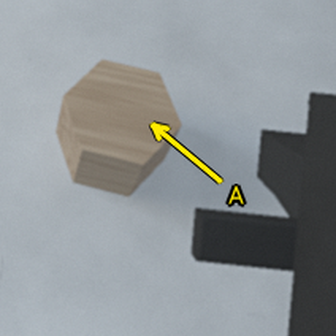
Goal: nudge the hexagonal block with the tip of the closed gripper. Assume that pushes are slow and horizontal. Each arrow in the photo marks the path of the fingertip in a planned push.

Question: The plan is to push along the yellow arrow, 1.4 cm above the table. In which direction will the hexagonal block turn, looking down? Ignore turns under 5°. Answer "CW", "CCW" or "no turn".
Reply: CCW
